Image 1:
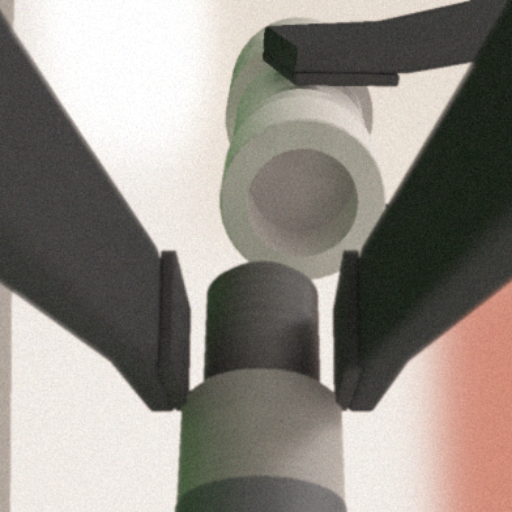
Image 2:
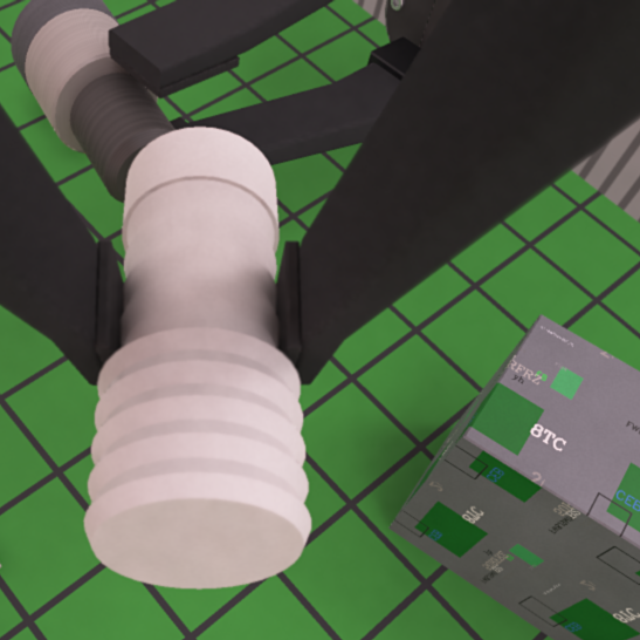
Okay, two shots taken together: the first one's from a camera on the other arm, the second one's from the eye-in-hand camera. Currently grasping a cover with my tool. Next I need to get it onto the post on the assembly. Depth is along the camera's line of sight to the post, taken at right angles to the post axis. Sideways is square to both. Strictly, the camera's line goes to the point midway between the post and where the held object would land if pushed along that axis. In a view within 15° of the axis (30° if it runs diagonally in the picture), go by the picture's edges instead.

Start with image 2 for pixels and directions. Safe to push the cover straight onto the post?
No. Swing the cover's back end 23° right and 15° farther from the camera, pivoting on its leading end. Move the cover 6.9 mm left and 4.3 mm farther from the camera. Then guide it straight on.
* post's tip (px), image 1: [262, 289]
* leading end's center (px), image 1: [302, 204]
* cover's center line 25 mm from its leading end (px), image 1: [300, 158]
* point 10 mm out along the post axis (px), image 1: [262, 244]
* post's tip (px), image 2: [150, 173]
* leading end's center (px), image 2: [201, 190]
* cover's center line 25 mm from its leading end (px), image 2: [200, 280]
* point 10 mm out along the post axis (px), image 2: [169, 203]
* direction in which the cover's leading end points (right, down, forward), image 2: [-0.01, -0.83, 0.56]
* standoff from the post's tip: 15.9 mm
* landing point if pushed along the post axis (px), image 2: [168, 142]
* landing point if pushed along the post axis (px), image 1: [303, 275]
